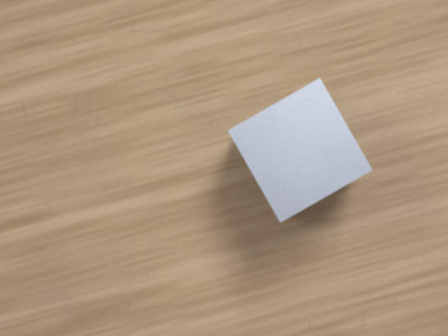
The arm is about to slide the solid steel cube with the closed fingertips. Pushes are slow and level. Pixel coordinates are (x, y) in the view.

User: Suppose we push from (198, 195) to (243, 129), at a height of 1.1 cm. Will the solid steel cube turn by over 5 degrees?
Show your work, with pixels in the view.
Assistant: In the view, it goes mostly up.
The center of mass is at (296, 152).
The push's line passes left of the center of mass.
Pushing up, left of the center of mass, turns it clockwise.
Answer: Yes
